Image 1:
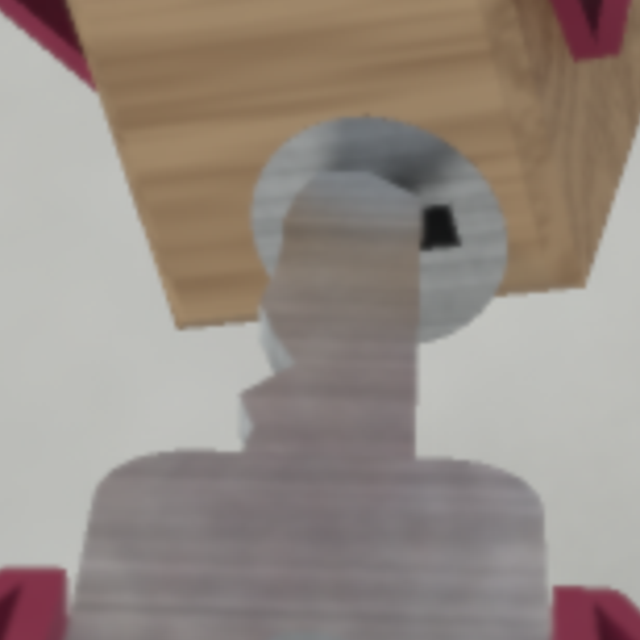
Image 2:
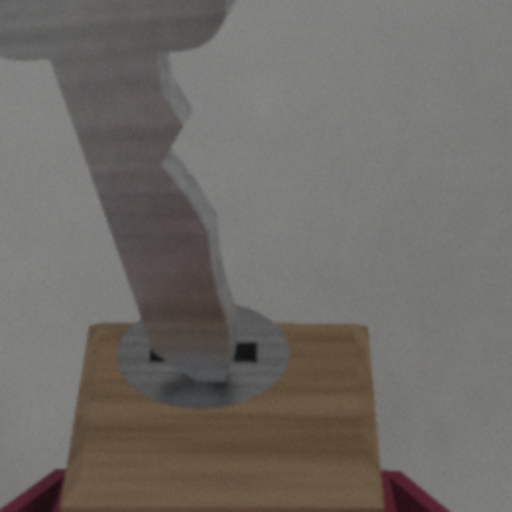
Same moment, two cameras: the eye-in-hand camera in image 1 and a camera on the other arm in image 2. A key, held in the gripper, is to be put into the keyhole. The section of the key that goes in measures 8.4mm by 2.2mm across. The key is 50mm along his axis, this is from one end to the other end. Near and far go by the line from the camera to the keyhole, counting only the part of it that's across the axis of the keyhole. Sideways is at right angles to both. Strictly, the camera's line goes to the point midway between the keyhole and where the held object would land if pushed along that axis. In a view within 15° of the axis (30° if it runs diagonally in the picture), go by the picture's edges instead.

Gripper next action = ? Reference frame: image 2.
Swing the key's rear end 12.5 degrees to the right, pivoting on its tip. Roll it 15.8 degrees anticlockwise, as seen from its rear end. Shift the key 1 mm to the left and 3 mm further from the camera. Then slide it straight in.
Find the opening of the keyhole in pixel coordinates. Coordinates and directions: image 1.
(378, 233)
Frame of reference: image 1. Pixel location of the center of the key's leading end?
(343, 189)
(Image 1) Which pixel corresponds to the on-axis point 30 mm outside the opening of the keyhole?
(231, 559)
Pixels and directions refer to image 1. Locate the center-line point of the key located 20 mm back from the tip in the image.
(329, 373)
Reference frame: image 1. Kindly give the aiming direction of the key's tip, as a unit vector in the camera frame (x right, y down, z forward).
[0.03, -0.52, 0.86]
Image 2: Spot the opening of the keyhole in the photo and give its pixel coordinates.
(203, 352)
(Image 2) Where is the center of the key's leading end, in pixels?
(214, 372)
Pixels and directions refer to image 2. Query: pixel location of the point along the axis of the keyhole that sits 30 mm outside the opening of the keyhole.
(192, 19)
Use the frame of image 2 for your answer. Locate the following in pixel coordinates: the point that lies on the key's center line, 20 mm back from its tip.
(149, 168)
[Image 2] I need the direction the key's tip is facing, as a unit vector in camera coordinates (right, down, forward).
[0.21, 0.73, 0.65]
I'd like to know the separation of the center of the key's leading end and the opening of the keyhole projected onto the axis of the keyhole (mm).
0
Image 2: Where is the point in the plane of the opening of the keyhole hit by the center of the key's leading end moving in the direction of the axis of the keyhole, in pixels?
(214, 376)
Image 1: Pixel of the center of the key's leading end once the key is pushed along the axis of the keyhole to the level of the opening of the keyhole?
(346, 184)
